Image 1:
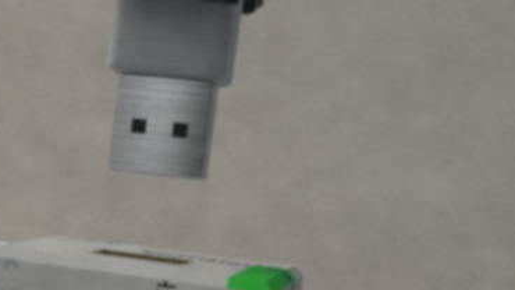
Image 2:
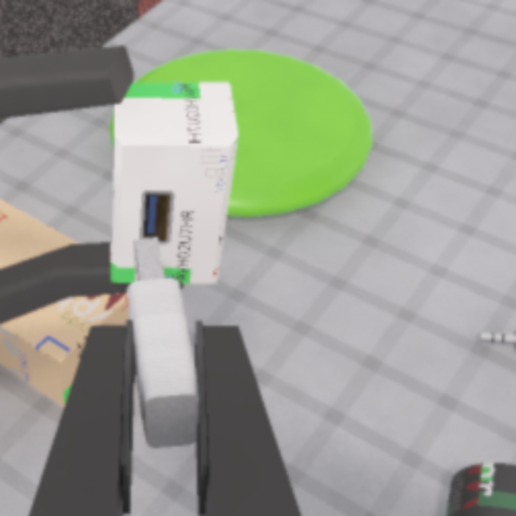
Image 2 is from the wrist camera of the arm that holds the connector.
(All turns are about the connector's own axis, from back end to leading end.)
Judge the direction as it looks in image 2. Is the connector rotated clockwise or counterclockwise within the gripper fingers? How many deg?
0°
